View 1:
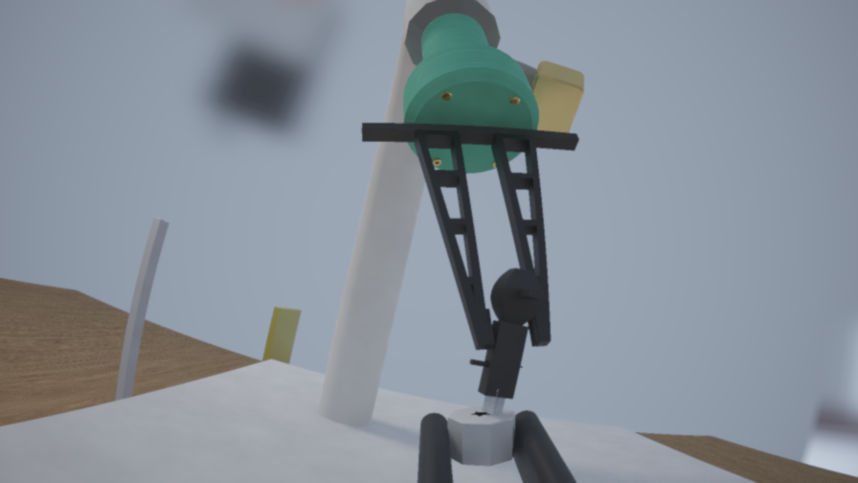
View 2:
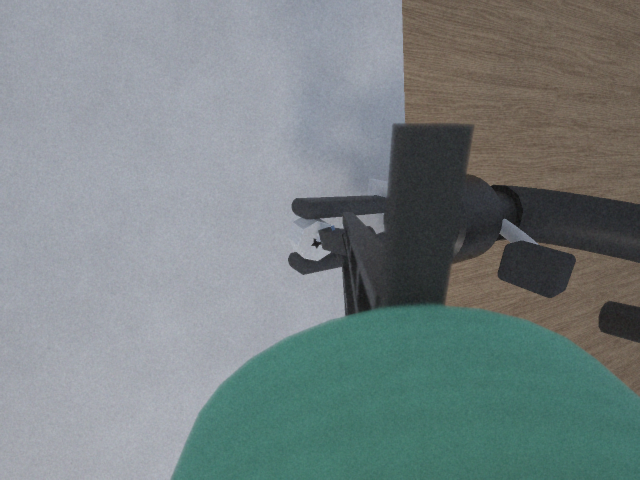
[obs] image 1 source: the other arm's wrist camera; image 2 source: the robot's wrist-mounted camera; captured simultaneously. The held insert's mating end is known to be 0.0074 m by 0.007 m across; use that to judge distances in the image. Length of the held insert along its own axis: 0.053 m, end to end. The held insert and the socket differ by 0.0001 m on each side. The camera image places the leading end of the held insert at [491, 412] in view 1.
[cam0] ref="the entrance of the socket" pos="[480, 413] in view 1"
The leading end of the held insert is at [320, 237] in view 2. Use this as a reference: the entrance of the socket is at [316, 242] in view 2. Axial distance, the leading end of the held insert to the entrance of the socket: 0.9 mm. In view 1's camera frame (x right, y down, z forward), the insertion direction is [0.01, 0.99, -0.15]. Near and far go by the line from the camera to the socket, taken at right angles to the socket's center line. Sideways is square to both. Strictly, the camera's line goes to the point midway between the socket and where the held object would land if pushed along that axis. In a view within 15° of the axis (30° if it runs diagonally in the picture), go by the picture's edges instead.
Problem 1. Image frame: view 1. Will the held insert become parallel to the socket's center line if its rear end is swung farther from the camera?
No
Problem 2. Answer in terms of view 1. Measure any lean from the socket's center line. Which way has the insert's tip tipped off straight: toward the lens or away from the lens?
Toward the lens, by 4°.
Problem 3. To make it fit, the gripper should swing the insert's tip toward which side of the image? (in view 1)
Right
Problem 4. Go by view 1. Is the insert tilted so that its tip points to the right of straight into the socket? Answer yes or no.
no
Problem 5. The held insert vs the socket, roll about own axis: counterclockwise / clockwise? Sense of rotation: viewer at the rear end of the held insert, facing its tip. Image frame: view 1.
Counterclockwise
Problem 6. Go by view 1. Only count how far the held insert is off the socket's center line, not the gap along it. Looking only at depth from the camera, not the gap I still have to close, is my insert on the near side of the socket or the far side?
It's on the near side.
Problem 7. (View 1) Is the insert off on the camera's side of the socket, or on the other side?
the camera's side
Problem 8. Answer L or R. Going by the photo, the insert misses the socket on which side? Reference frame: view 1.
R
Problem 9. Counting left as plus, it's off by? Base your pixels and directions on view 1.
-4 mm
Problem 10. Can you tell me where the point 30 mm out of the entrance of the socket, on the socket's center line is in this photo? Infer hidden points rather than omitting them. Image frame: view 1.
[480, 333]
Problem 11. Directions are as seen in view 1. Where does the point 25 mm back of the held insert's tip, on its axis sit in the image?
[506, 345]
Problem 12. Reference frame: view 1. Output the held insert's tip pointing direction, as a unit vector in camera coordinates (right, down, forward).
[-0.21, 0.96, -0.18]
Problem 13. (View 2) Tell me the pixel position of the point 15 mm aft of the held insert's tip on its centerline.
[332, 239]
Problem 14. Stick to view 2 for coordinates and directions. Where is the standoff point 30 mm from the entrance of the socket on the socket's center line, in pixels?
[343, 261]
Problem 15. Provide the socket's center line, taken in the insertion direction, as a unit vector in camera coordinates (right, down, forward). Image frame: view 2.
[-0.46, -0.32, 0.83]
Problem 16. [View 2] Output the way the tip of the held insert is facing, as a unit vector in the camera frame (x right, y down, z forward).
[-0.44, -0.10, 0.89]
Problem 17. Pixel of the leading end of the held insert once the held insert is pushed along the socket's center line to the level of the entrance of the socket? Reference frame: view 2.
[320, 236]
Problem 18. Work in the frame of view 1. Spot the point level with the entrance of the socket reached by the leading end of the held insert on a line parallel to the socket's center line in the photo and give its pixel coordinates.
[491, 414]
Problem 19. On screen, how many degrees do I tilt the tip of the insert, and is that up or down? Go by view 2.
10°, up
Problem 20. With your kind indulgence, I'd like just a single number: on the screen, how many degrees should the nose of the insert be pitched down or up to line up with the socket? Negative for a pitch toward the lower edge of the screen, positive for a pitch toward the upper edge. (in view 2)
+10°
